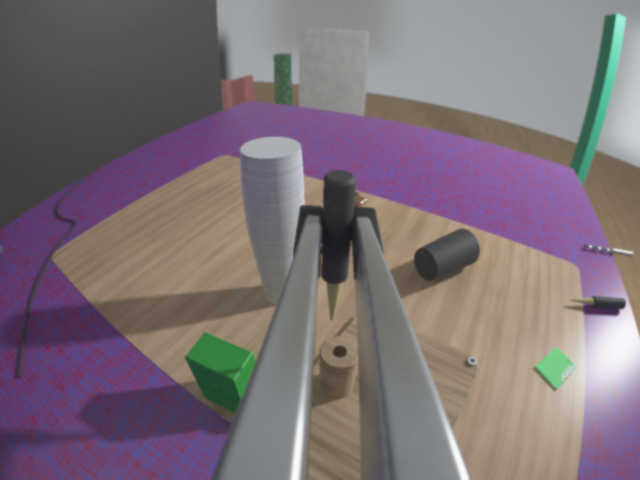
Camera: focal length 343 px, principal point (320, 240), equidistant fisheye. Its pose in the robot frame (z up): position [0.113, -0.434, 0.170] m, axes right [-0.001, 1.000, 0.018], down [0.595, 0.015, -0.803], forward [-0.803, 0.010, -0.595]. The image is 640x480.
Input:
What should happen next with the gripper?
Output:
Shift the held pipette 5 mm right and 2 mm farther from the camera. Then guide it straight in.
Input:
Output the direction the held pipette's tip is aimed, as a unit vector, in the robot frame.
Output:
[0.00, 0.00, -1.00]
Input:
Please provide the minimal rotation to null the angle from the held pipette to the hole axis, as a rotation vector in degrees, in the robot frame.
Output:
[0, 0, 0]
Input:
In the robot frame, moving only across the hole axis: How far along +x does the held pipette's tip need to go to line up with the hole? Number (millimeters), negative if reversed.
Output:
-2
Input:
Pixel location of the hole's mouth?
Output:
(339, 351)
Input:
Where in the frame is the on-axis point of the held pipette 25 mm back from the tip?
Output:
(334, 274)
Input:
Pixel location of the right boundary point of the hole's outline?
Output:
(347, 352)
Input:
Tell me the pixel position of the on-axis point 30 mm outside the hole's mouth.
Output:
(344, 309)
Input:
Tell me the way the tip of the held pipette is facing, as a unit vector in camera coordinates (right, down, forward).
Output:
[-0.02, 0.80, 0.60]
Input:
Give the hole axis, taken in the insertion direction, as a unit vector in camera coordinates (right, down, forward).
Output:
[-0.02, 0.80, 0.60]
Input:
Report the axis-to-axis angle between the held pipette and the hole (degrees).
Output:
0
